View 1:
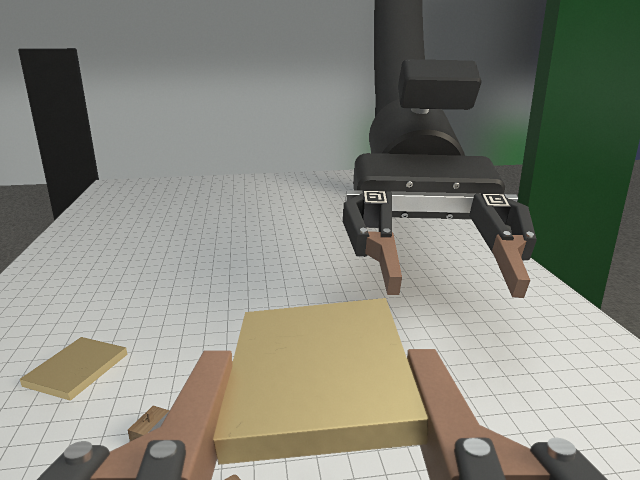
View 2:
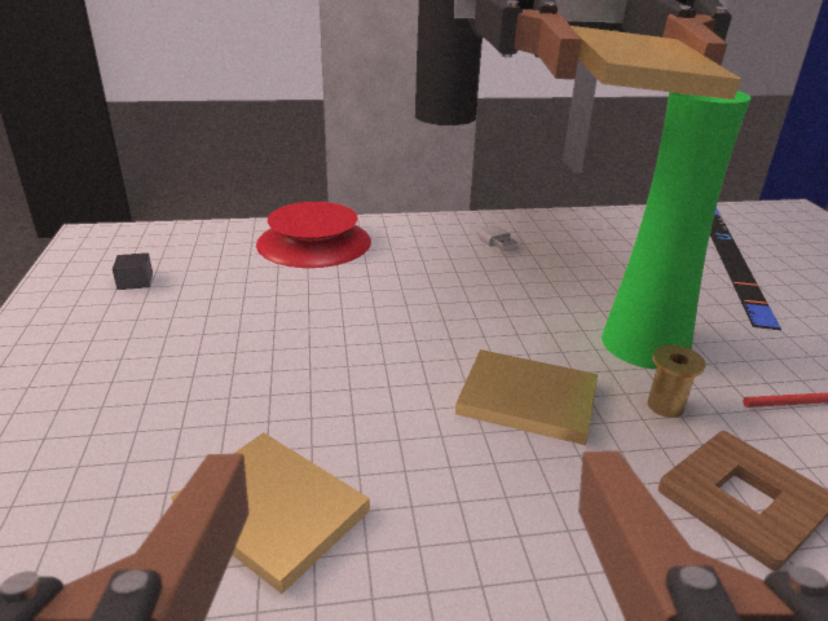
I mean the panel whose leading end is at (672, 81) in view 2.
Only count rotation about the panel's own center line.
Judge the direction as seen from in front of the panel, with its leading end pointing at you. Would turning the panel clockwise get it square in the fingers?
no
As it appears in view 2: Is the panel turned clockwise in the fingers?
yes
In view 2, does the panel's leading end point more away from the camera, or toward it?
toward
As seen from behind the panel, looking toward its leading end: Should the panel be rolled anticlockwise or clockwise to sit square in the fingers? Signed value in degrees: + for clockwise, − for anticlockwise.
5
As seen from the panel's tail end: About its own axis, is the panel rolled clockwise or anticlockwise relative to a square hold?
anticlockwise
